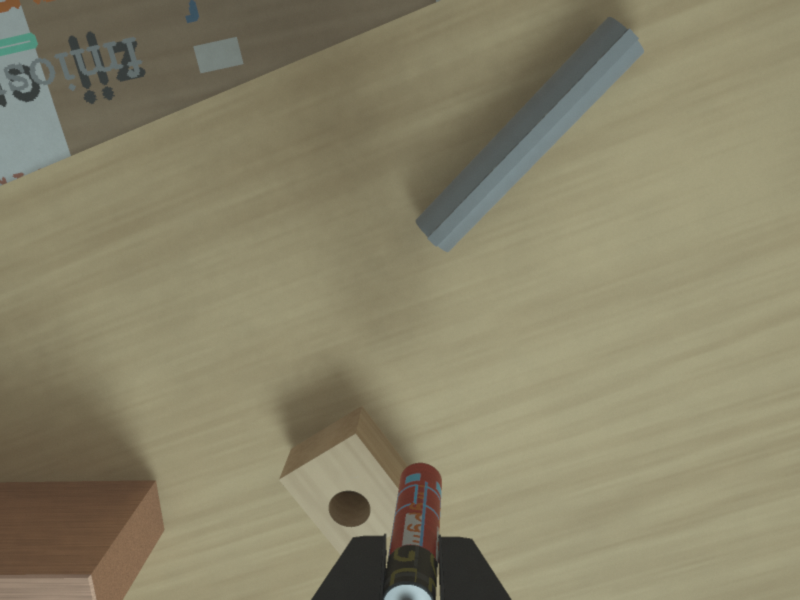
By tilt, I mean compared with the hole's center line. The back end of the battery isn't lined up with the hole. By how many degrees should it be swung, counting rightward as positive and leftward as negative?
+2°
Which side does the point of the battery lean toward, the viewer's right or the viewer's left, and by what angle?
The viewer's right, 2°
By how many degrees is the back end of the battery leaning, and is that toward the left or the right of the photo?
2°, toward the left.
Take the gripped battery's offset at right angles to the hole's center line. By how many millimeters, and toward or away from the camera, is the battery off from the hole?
19.6 mm toward the camera.
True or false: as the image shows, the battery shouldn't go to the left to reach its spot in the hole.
False
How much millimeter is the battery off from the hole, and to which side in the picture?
17.6 mm to the right
